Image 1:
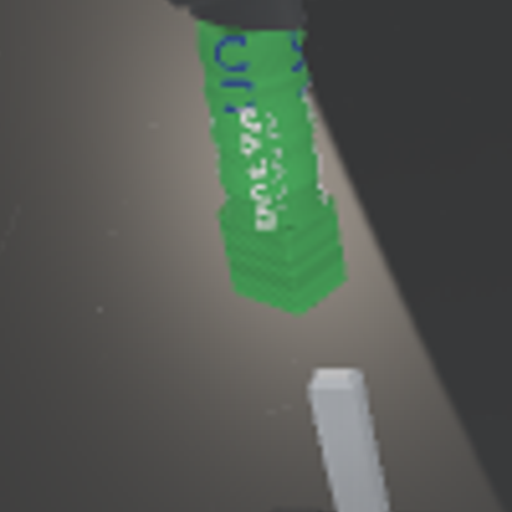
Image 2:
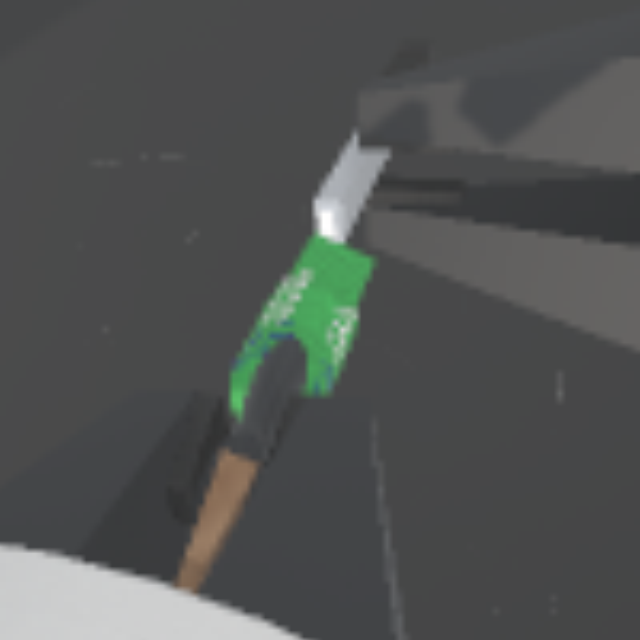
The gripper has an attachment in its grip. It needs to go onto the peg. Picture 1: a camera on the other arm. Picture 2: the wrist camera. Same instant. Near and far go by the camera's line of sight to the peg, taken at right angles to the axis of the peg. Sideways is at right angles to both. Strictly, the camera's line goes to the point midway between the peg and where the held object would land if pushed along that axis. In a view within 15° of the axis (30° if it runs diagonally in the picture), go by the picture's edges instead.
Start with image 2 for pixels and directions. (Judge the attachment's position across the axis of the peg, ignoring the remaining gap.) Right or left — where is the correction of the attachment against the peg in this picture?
Left

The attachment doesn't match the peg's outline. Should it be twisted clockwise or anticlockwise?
anticlockwise

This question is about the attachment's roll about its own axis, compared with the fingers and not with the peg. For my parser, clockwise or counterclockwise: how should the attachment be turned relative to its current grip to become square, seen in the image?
counterclockwise

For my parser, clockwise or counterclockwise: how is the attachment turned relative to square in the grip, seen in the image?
clockwise
